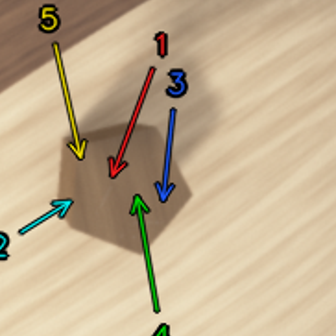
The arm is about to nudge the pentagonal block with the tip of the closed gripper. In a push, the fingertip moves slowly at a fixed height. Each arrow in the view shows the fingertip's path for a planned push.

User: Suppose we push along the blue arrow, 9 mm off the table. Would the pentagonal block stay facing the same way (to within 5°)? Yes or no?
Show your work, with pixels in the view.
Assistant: The push goes from (173, 110) to (163, 199).
In the view, it goes mostly down.
The center of mass is at (116, 182). Projected to the push's height, it's at (111, 179).
The push's line passes right of the center of mass.
Pushing down, right of the center of mass, turns it clockwise.
Answer: No
